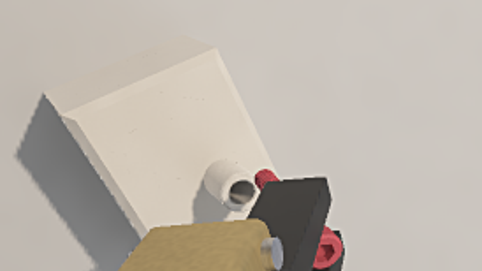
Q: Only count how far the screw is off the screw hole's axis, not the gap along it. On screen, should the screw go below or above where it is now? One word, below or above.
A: below

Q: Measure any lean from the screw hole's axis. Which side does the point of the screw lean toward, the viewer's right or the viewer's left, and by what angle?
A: The viewer's right, 4°

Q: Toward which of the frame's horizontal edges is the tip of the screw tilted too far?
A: Toward the top edge

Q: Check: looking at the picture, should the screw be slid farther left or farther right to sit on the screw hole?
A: Farther left

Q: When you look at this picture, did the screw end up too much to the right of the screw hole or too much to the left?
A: right
